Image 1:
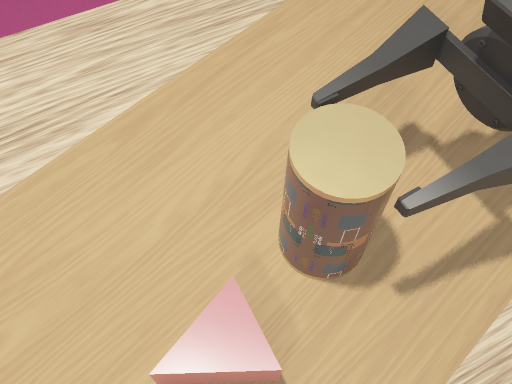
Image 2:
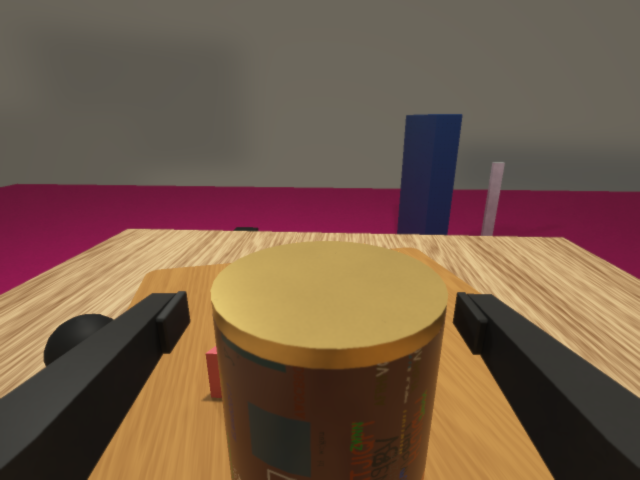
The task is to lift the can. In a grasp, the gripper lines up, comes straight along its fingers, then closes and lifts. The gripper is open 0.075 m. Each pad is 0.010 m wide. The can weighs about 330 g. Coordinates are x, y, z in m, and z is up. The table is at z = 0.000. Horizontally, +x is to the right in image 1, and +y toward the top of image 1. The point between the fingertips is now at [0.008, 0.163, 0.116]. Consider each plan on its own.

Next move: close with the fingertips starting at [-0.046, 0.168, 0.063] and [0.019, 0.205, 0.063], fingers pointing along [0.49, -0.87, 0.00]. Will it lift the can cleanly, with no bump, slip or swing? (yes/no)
no

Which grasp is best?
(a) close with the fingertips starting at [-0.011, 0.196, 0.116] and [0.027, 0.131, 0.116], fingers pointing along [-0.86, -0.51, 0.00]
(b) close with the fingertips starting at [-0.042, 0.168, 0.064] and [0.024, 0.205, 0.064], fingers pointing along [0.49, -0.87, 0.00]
(a)

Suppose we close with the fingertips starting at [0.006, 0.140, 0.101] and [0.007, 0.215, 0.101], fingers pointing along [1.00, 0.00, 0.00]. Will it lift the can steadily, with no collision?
No
